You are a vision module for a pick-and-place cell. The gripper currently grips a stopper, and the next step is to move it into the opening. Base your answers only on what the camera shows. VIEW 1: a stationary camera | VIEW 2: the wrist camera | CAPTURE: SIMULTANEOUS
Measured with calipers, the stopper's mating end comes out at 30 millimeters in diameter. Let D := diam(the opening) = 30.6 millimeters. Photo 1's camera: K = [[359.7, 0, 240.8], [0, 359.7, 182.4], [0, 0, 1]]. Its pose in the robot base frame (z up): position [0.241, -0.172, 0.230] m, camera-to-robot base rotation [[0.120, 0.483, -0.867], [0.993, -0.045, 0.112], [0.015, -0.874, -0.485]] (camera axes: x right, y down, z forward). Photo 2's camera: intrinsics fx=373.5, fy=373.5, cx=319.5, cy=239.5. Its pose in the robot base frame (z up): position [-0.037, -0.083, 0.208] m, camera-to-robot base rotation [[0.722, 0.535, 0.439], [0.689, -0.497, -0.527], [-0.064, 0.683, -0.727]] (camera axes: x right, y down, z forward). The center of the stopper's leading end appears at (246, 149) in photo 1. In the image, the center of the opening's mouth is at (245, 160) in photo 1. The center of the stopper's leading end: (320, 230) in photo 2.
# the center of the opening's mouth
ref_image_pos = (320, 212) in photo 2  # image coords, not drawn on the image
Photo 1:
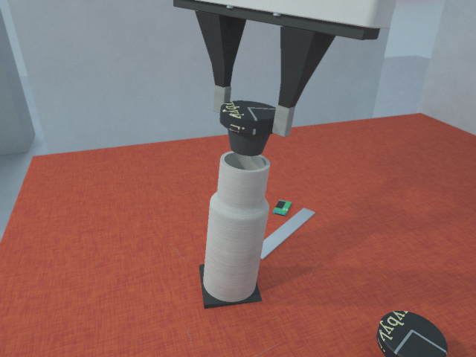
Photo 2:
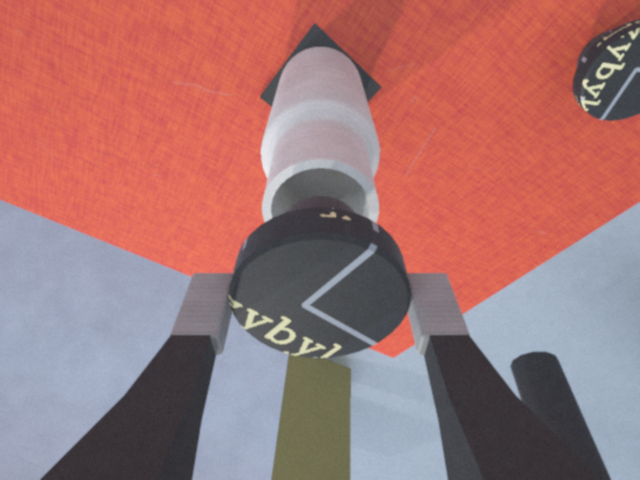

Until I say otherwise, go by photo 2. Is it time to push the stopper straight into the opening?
Yes. It's lined up and straight, so slide it straight in.
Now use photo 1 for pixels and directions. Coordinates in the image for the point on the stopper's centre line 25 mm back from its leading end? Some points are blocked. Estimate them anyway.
(251, 115)
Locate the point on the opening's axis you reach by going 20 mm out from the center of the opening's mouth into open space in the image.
(248, 134)
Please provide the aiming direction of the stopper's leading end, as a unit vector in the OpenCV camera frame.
[-0.11, 0.88, 0.47]
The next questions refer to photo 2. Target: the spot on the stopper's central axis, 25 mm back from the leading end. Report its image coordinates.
(320, 293)
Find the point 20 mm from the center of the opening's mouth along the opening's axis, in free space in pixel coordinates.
(320, 255)
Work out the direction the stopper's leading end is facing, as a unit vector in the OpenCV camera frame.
[0.00, -0.63, 0.78]
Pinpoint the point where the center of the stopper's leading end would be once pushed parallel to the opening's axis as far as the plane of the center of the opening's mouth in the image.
(320, 212)
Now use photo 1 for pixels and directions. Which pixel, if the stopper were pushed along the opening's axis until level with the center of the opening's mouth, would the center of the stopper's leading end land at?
(245, 160)
